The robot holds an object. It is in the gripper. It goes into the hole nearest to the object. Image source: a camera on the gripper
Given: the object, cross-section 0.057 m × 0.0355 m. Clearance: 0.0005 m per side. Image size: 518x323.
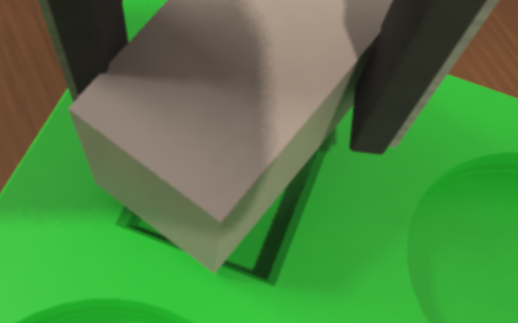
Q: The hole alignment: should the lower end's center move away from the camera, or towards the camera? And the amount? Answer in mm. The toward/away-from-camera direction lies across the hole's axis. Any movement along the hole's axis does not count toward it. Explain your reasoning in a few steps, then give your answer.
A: Lower end at [229, 139], hole at [238, 157]
Gap along the axis ≈ 7.9 mm
Pushed straight in, it lands at [225, 162]
Its miss has a component of 7.7 px towards the camera
Scale that way ≈ 3.21 px/mm
Offset = 7.7 / 3.21 = 2.4 mm
Answer: 2.4 mm away

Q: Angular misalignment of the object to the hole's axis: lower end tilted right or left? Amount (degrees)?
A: 2° right

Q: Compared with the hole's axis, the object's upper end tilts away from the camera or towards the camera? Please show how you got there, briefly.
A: Lower end at [229, 139]
20 mm back along its center line: [237, 80]
If it were straight, that would be at [244, 66]
The difference has a component of 13.6 px towards the camera
At about 3.79 px/mm, that's 13.6 / 3.79 = 3.6 mm
Its upper end leans asin(3.6 / 20) = 10° that way, so its lower end points away from the camera
Answer: Towards

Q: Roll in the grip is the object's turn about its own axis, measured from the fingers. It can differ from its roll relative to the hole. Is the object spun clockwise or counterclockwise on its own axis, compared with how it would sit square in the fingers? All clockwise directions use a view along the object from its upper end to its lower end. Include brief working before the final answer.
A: Across its lower end, its midline runs from [171, 97] to [289, 182]
Square in the fingers, that would run from [156, 130] to [304, 148]
So it's rolled about 31° clockwise
Answer: Clockwise

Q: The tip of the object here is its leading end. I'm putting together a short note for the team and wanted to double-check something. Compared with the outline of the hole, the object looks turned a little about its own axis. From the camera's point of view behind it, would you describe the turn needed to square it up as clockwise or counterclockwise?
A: Counterclockwise

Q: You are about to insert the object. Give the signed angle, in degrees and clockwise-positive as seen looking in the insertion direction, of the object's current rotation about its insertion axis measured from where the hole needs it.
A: +17°

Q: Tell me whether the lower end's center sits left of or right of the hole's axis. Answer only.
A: Left

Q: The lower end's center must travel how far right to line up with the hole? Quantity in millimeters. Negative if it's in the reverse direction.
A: 3.0

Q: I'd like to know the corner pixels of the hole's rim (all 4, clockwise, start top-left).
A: [212, 55], [338, 100], [269, 276], [125, 221]

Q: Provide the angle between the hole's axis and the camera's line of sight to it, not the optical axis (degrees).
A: 41

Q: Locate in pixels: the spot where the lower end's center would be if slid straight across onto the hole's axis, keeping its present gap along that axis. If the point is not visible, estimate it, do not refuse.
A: [244, 134]

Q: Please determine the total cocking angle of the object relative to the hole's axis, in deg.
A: 11
